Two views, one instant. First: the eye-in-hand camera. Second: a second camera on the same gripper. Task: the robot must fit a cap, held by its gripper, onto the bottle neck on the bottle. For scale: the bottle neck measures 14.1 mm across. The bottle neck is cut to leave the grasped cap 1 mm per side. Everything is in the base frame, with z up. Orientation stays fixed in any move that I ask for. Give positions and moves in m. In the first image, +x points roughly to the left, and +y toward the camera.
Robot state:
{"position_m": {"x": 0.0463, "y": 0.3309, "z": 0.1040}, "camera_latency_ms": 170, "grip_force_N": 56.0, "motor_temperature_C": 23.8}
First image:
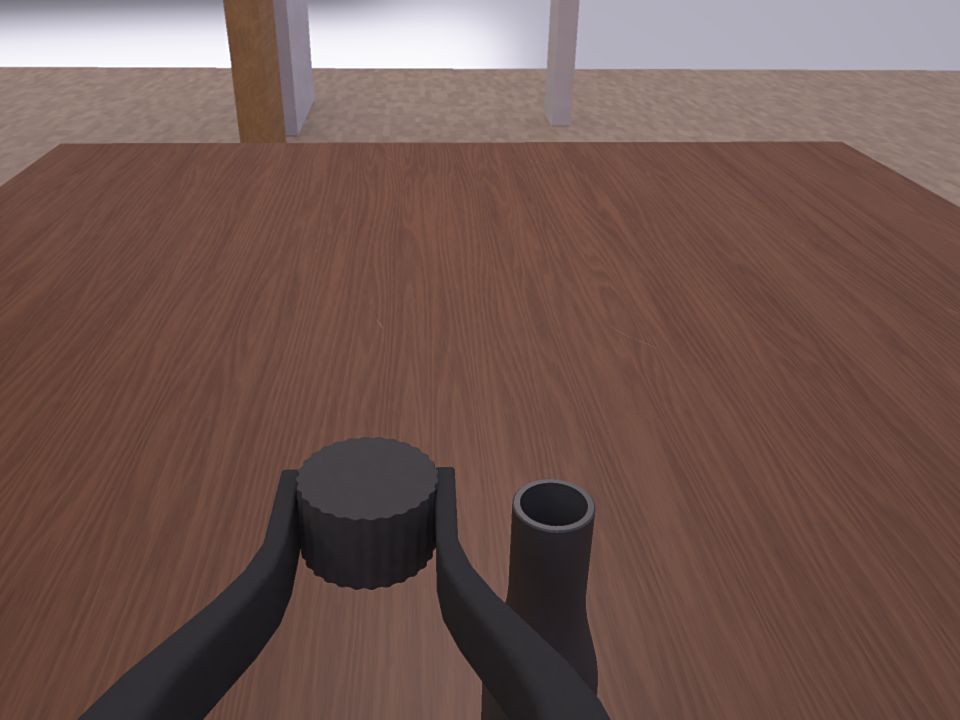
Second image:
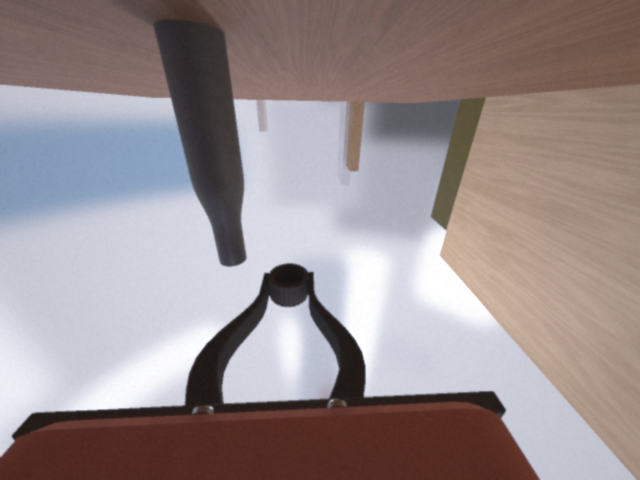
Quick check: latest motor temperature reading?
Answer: 23.8 C
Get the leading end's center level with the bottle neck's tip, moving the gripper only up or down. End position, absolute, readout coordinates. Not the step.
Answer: {"x": 0.0463, "y": 0.3309, "z": 0.1017}
